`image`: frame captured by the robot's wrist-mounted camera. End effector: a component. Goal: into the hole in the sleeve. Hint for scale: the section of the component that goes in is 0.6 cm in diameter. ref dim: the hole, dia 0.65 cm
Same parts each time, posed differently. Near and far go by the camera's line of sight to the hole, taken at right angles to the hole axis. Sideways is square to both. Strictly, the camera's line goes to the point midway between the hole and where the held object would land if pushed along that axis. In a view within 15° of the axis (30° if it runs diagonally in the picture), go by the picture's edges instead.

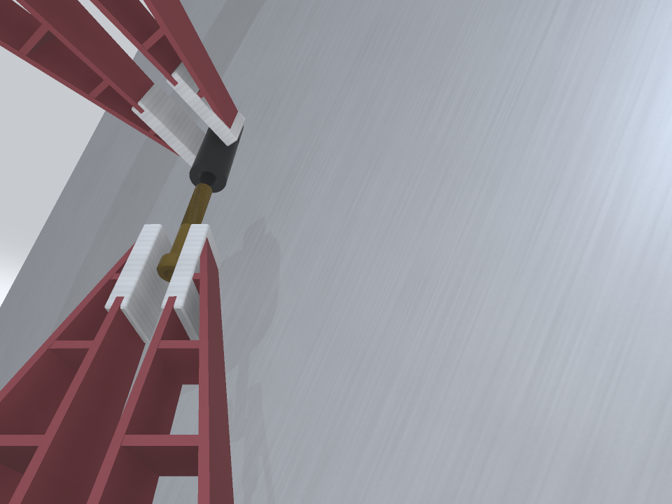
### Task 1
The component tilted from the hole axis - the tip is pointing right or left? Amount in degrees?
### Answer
0°
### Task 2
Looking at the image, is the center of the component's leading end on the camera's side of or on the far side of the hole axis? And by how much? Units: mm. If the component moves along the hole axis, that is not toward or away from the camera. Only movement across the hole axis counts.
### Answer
0.0 mm
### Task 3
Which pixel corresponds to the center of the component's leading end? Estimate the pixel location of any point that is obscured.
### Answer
(203, 189)

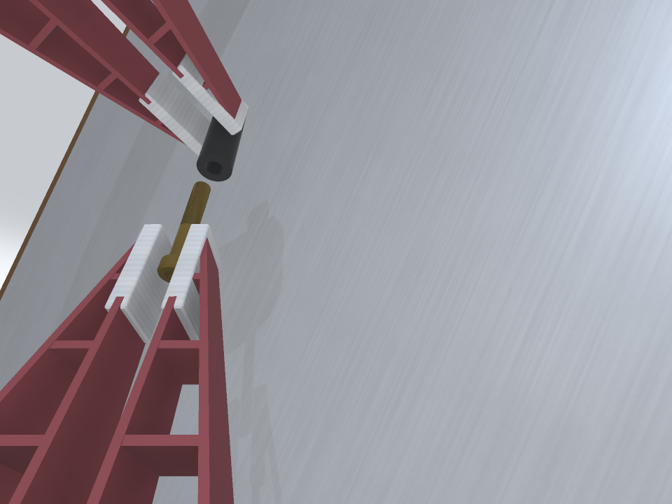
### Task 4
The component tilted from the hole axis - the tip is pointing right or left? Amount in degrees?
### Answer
right, 1°
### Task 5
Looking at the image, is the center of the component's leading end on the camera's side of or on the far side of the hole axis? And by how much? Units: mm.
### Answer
camera's side, 2.3 mm
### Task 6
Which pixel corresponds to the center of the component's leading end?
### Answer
(202, 187)

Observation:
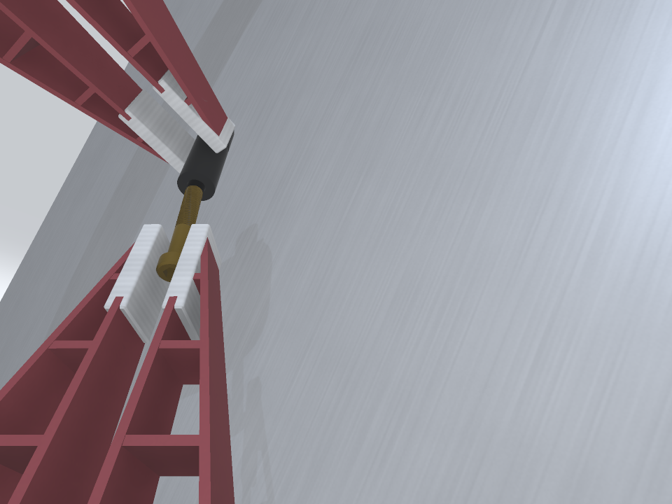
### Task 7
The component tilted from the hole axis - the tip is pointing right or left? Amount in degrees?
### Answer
left, 4°
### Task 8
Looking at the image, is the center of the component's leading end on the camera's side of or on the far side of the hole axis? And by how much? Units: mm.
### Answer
far side, 0.2 mm
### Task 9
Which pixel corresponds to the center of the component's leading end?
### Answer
(194, 191)

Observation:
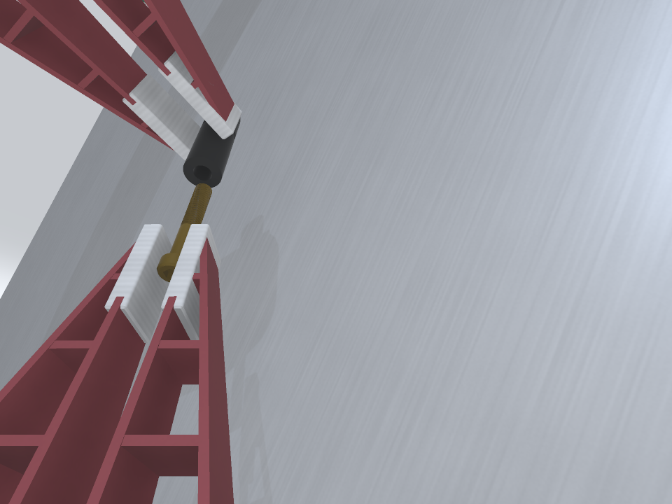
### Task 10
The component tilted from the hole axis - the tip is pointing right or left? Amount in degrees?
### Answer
0°
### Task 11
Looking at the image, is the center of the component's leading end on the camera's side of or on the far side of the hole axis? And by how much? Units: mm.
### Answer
far side, 4.6 mm
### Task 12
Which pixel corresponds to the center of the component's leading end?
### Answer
(203, 189)

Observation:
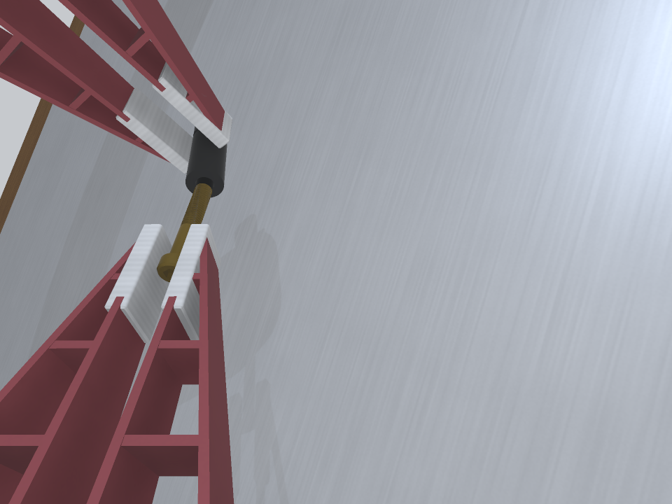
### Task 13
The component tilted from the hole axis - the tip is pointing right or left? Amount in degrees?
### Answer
right, 8°
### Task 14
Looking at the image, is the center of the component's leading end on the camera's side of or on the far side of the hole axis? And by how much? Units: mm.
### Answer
0.0 mm
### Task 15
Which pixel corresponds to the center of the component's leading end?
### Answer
(203, 189)

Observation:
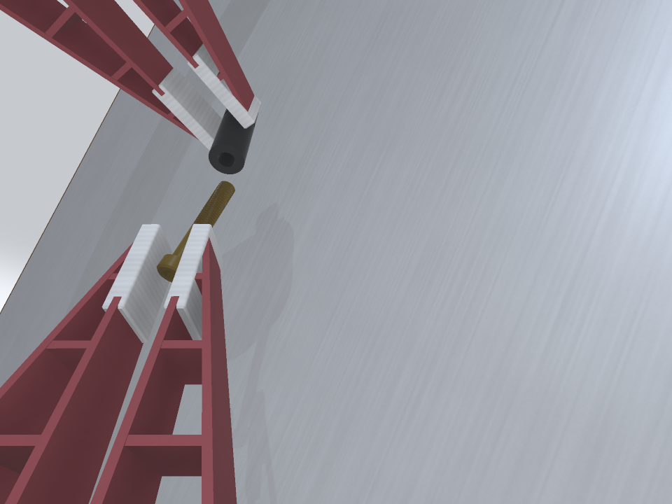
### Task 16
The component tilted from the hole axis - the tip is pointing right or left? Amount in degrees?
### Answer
right, 11°
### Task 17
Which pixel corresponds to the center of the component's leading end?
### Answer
(227, 186)

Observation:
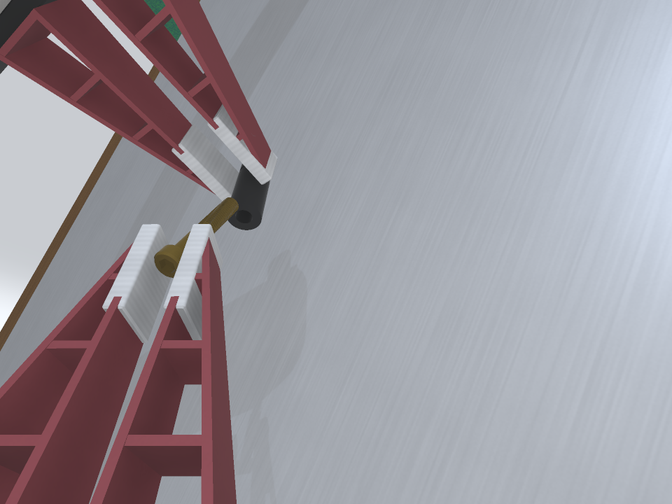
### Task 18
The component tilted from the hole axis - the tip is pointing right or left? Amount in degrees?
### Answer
right, 17°
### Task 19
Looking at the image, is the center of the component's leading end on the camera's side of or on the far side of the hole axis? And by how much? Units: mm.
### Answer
camera's side, 4.9 mm
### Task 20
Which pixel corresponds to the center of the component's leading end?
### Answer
(231, 204)

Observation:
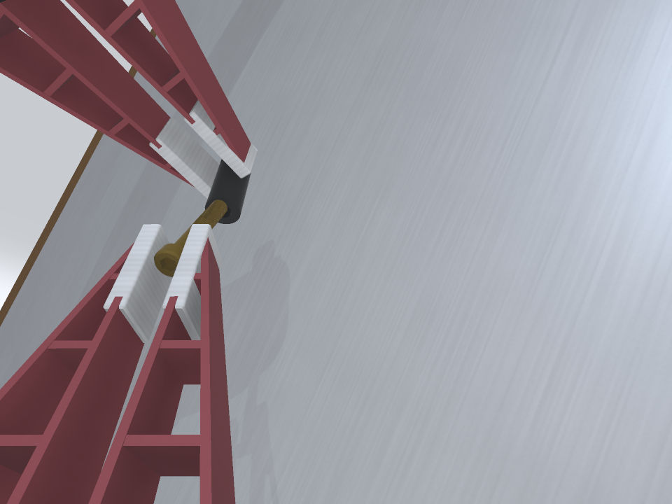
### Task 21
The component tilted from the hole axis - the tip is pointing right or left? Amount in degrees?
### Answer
right, 12°
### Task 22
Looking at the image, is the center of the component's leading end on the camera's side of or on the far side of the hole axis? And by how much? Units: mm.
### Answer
camera's side, 4.3 mm
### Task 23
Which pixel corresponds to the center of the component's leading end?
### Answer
(219, 206)
